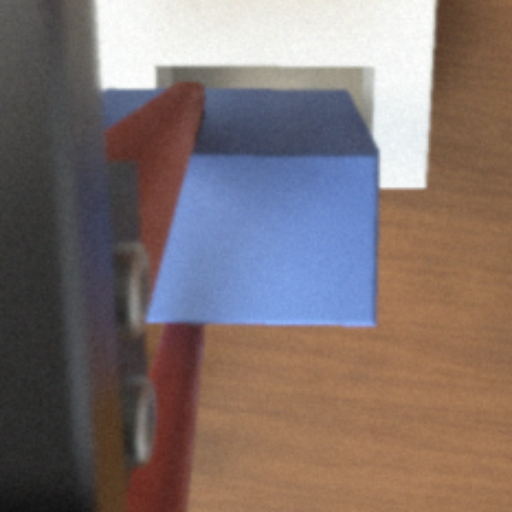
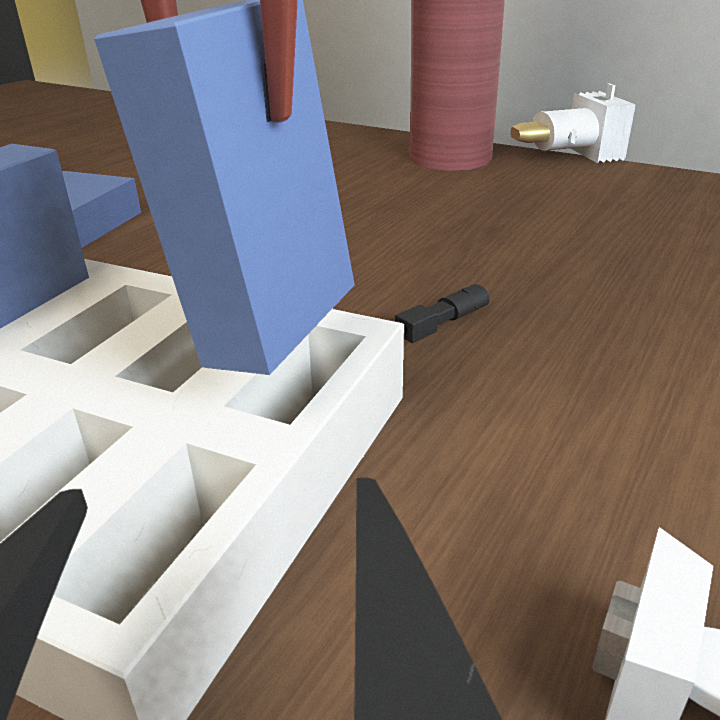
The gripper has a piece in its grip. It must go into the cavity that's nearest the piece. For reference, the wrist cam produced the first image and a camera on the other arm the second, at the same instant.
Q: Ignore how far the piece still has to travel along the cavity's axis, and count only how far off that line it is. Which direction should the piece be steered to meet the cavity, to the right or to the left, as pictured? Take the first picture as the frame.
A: It should be steered to the right.
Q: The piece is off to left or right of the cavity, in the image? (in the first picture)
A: Left
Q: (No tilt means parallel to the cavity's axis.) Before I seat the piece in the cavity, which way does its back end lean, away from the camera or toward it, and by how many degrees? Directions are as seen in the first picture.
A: Toward the camera, by 8 degrees.
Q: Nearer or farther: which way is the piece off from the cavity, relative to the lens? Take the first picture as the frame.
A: Farther
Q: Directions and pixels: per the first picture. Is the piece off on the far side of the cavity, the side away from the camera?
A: Yes
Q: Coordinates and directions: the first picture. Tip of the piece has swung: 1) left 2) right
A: 2
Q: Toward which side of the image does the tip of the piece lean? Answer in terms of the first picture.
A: Right
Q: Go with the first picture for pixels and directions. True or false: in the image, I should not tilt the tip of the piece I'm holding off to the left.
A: False
